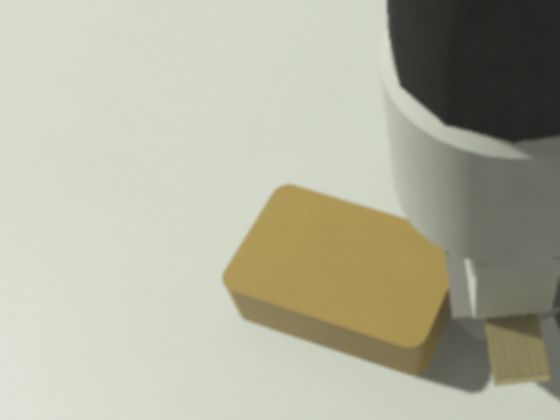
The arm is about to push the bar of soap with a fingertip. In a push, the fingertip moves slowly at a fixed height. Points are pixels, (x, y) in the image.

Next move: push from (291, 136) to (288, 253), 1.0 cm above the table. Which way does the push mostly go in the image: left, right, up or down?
down

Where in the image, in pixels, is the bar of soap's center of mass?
(349, 277)

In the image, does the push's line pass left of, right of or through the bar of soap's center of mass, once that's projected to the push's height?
Left of it

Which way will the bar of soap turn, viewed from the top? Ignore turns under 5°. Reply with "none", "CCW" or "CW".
CCW
